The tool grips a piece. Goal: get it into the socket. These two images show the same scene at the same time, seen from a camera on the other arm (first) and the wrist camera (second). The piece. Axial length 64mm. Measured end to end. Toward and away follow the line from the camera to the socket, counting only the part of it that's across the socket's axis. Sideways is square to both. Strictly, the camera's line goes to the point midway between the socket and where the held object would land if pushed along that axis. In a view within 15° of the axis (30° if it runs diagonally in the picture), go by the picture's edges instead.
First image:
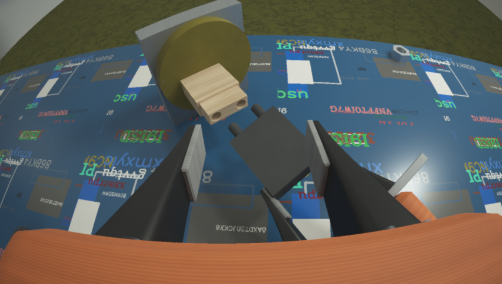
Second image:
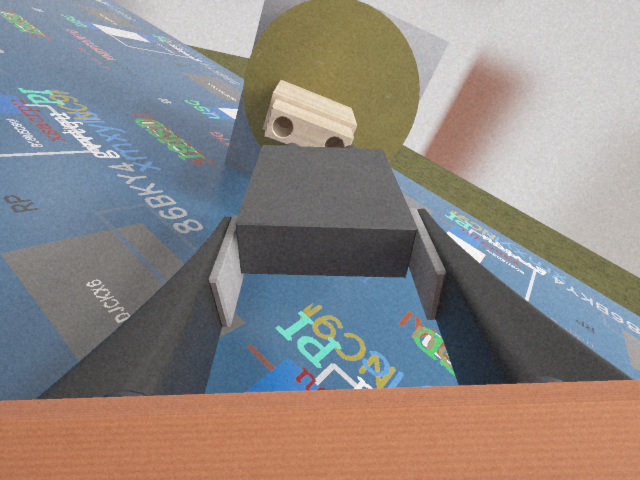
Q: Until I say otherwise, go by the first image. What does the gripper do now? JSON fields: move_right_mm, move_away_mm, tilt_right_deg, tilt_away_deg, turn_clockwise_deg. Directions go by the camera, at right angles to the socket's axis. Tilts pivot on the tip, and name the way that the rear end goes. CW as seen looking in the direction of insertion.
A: {"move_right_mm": -5.1, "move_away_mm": -2.6, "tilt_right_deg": -1, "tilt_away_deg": -2, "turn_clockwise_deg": 18}
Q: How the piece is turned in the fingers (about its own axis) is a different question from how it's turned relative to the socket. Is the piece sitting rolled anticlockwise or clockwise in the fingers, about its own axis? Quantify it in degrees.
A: 5° clockwise
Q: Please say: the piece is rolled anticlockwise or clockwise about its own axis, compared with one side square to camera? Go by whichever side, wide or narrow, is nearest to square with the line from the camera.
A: Clockwise
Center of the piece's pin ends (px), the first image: [243, 116]
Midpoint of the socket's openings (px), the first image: [228, 110]
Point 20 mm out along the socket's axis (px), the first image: [242, 126]
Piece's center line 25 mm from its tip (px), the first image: [263, 137]
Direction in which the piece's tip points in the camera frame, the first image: [-0.57, -0.66, 0.49]
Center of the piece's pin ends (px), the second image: [321, 152]
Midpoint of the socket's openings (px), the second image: [308, 137]
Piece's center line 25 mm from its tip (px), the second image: [322, 180]
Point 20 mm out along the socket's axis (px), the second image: [307, 153]
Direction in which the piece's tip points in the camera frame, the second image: [-0.01, -0.57, 0.82]
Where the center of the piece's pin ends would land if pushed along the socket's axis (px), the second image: [321, 143]
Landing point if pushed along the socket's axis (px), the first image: [235, 107]
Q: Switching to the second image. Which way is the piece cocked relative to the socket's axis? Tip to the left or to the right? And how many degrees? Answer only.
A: 1° left
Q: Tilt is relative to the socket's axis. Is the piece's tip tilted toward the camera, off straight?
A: Yes.
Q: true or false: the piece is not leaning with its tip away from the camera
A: true
